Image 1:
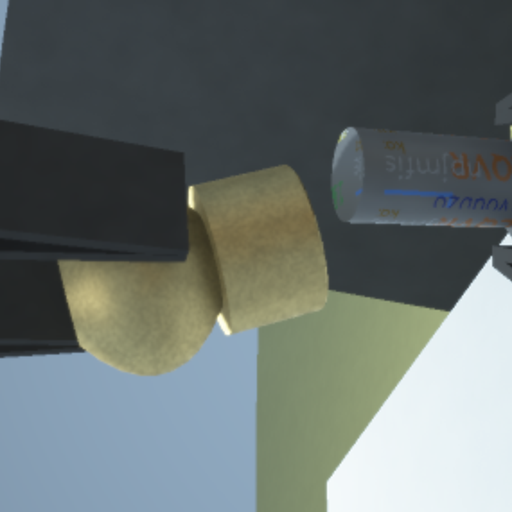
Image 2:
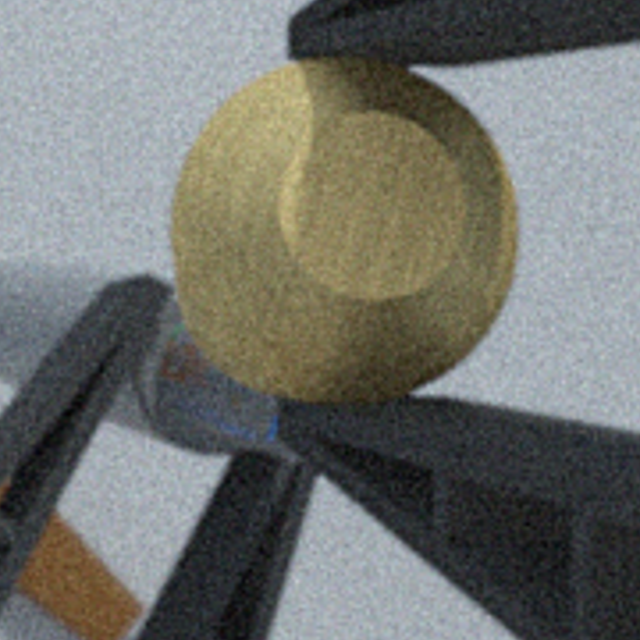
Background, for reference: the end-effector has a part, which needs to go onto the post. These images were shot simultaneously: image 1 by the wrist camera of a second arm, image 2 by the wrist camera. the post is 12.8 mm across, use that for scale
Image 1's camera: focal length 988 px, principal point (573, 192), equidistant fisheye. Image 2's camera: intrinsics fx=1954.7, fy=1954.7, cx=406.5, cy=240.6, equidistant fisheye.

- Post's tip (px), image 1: (346, 174)
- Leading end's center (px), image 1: (302, 237)
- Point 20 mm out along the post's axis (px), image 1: (201, 166)
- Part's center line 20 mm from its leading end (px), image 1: (165, 272)
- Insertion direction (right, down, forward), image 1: [0.84, 0.05, 0.54]
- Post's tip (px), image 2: (321, 393)
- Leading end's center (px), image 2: (294, 276)
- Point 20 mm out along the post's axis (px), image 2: (415, 415)
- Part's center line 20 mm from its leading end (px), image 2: (336, 238)
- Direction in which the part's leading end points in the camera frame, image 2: [-0.22, 0.16, 0.96]
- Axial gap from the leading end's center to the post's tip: 3.7 mm
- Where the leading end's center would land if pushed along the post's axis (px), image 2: (279, 275)
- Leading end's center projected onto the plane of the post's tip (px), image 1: (327, 238)

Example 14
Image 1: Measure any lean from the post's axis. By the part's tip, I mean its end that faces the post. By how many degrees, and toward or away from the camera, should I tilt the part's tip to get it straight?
2.9 degrees, away from the camera.

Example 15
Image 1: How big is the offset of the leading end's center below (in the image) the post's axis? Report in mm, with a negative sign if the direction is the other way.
8.8

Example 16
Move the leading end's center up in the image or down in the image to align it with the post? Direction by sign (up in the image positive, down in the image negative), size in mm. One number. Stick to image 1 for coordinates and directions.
8.8

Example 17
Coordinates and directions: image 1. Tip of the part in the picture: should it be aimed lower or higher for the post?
lower

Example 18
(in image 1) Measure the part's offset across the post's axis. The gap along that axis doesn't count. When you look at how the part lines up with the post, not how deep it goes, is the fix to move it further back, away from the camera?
No

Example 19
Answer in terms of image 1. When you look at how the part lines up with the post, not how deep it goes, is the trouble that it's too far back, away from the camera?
Yes
